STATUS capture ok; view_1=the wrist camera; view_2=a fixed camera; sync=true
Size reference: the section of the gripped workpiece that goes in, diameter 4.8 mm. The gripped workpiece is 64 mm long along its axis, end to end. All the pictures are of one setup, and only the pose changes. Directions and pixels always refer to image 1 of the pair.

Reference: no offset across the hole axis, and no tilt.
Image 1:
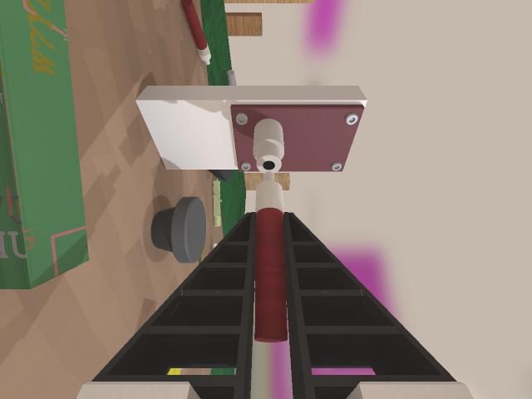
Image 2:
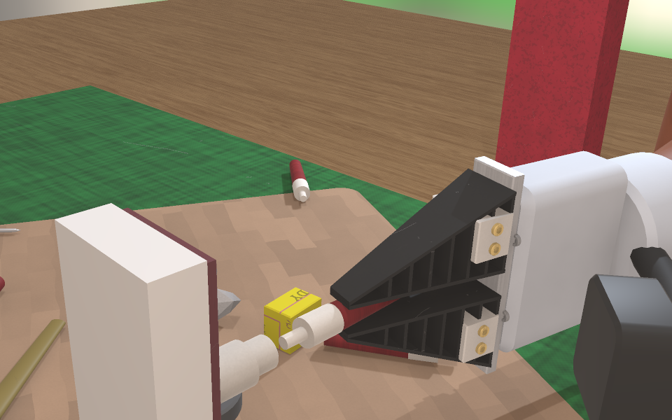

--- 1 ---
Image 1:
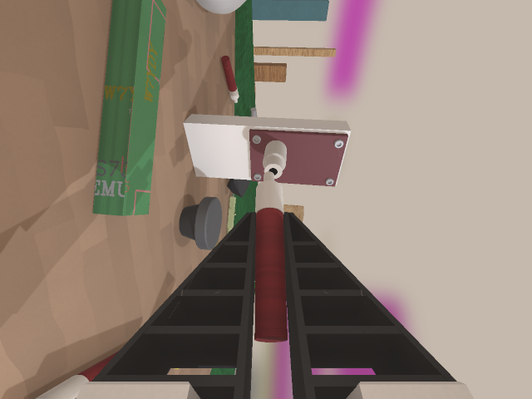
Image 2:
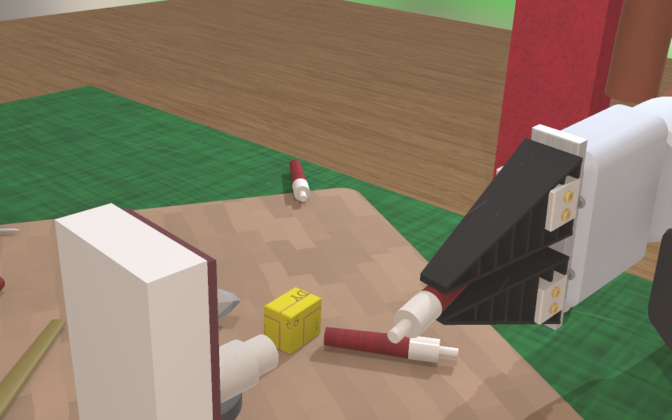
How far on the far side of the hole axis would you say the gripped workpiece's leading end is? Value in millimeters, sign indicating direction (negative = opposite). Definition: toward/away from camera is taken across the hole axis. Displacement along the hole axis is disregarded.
-22.3
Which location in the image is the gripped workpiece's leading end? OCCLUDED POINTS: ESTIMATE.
(269, 175)
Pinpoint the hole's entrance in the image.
(273, 171)
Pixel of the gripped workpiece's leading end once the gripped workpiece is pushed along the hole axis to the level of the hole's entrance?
(274, 139)
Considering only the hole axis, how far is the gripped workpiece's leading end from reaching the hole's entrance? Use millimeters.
36.5 mm

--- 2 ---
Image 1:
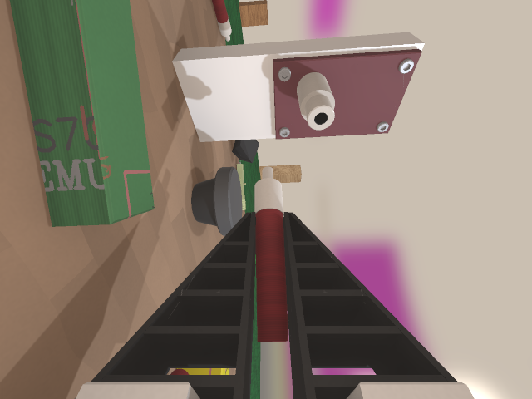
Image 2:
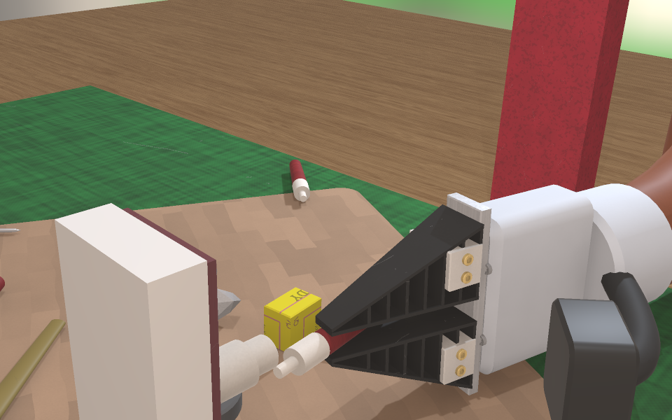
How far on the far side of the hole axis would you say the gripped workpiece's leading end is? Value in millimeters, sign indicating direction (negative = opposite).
10.0
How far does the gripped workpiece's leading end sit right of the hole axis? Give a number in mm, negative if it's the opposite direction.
-25.9
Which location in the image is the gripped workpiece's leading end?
(267, 170)
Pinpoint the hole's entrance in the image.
(321, 118)
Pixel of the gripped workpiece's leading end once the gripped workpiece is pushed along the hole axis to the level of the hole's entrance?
(267, 147)
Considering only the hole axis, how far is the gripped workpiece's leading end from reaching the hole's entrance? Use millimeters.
16.3 mm

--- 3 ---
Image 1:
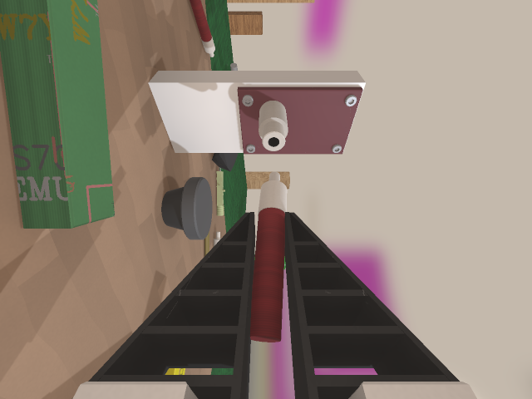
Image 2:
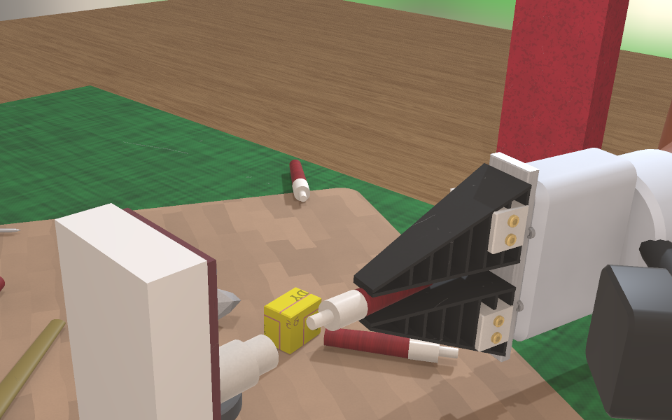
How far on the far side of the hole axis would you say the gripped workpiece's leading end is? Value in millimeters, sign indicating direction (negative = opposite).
2.7
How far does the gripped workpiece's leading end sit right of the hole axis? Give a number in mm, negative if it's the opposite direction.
-0.1
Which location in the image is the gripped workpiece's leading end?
(274, 175)
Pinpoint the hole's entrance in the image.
(273, 142)
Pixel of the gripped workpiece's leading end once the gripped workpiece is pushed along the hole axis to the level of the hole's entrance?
(273, 146)
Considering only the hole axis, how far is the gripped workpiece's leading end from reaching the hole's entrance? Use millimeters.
21.7 mm

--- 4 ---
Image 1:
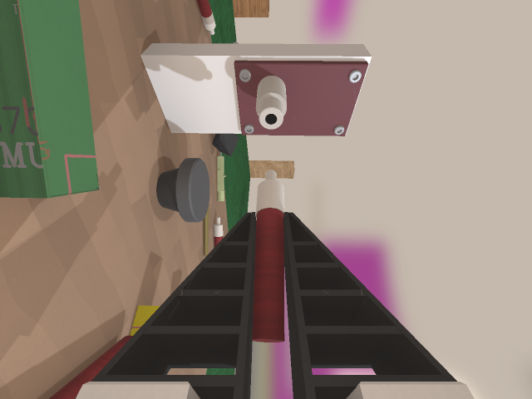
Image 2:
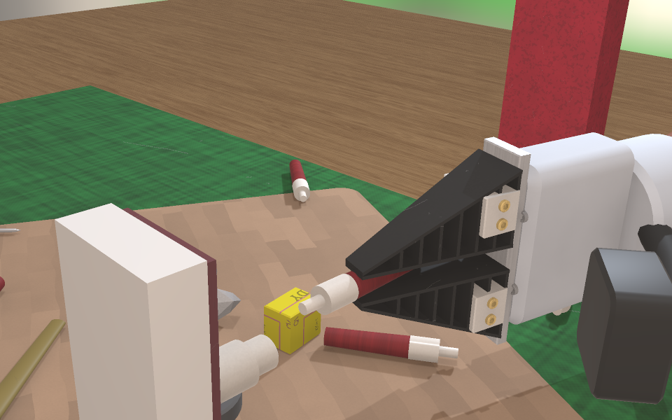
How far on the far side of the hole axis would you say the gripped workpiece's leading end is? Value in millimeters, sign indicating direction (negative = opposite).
11.1
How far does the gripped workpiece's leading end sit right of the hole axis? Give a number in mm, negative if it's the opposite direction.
0.4
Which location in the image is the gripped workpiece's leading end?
(271, 173)
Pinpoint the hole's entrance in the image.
(271, 119)
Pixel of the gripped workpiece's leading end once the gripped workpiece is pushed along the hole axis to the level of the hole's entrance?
(271, 138)
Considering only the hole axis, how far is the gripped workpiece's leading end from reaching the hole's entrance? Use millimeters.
25.6 mm
